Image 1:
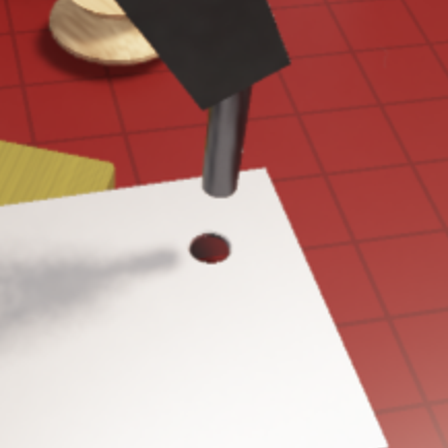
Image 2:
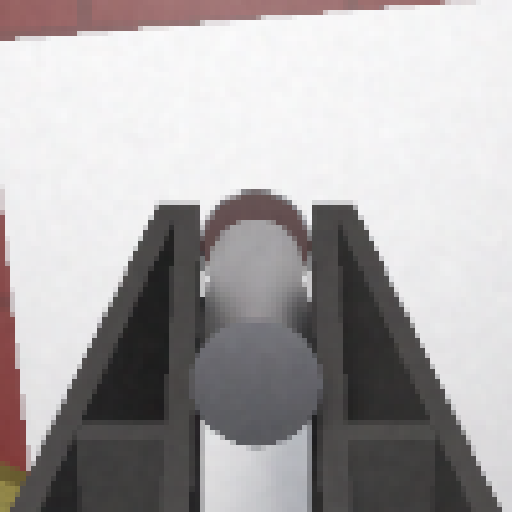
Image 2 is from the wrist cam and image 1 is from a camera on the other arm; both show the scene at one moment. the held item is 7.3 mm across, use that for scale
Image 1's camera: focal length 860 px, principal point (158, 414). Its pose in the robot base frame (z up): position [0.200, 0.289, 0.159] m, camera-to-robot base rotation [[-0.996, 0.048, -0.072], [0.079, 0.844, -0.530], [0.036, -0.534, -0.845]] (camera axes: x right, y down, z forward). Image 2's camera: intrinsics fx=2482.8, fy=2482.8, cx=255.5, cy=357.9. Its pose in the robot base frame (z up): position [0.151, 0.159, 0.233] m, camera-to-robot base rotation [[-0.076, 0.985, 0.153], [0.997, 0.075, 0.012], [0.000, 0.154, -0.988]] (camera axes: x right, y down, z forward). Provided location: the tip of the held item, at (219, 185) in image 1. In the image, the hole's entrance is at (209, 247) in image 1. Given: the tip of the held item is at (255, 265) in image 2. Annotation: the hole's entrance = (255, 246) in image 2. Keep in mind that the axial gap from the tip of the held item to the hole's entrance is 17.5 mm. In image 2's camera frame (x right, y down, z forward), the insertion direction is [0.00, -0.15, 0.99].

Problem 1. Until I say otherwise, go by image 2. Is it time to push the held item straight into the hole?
Yes. It's lined up and straight, so push it straight in.
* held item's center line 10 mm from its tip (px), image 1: (224, 145)
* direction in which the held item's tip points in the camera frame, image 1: [-0.04, 0.53, 0.85]
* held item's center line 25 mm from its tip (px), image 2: (255, 308)
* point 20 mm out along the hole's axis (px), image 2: (255, 274)
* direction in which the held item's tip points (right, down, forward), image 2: [0.00, -0.15, 0.99]
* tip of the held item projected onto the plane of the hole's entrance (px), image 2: (255, 241)
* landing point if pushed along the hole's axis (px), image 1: (211, 247)
